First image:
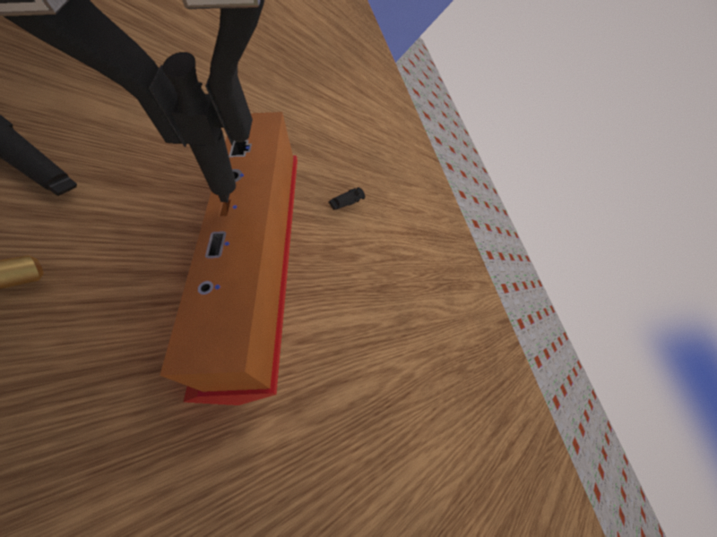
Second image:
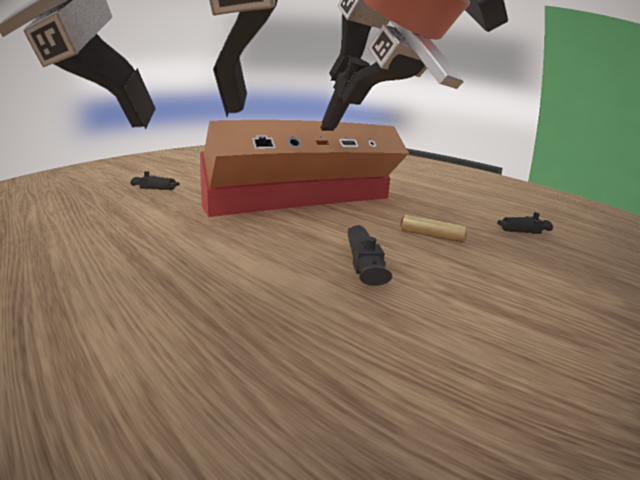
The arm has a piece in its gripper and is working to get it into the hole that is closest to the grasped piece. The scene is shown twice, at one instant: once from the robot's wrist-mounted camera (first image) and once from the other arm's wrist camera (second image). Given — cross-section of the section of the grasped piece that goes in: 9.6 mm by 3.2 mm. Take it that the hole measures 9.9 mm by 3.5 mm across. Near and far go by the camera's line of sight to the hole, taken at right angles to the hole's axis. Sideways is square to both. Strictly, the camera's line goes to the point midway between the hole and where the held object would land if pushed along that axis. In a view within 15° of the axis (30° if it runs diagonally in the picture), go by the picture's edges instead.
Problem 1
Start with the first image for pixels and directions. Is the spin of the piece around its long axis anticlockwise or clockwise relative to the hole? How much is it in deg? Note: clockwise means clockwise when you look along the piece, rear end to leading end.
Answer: 0°
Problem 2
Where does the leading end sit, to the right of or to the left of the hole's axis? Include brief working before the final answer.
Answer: Leading end at (226, 195), hole at (224, 207)
Gap along the axis ≈ 9.0 mm
Pushed straight in, it lands at (233, 208)
Its miss has a component of 7.3 px to the right
Scale that way ≈ 2.13 px/mm
Offset = 7.3 / 2.13 = 3.4 mm
Answer: right
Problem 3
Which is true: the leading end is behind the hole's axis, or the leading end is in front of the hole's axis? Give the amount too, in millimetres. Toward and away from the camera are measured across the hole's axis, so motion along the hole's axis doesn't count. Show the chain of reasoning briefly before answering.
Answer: The first image: leading end at (226, 195), hole at (224, 207)
The second image: leading end at (326, 129), hole at (322, 142)
Let g be the gap along the axis, d the offset away from the first image's camera, and s the offset to the right in the first image
s ≈ 3.4 mm
In the first image it looks 4.8 mm out along the axis: 0.73 g + 0.68 d - 0.01 s = 4.8
In the second image it looks 9.1 mm out along the axis: 0.75 g - 0.63 d + 0.21 s = 9.1
Solving: g = 9.0 mm, d = -2.6 mm
Answer: in front, 2.6 mm
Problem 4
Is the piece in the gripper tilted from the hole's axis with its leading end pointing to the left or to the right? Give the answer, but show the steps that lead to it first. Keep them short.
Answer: Leading end at (226, 195)
50 mm back along its center line: (186, 84)
If it were straight, that would be at (167, 84)
The difference has a component of 17.3 px to the right
At about 3.23 px/mm, that's 17.3 / 3.23 = 5.4 mm
Its rear end leans asin(5.4 / 50) = 6° that way, so its leading end points to the left
Answer: left
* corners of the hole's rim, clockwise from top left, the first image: (223, 200), (230, 200), (226, 215), (219, 215)
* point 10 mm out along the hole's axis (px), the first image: (216, 192)
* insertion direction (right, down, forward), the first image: [0.01, 0.51, 0.86]
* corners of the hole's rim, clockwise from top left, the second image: (316, 140), (328, 140), (329, 144), (317, 144)
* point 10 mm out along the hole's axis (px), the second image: (328, 133)
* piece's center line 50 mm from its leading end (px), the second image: (355, 70)
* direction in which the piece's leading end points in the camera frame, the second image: [-0.35, 0.53, 0.77]
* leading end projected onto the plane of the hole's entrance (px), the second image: (321, 137)
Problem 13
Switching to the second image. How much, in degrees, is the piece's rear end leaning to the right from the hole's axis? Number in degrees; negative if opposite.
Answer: -5
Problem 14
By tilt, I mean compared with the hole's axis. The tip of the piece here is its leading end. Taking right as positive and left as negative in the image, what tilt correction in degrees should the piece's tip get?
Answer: -5°
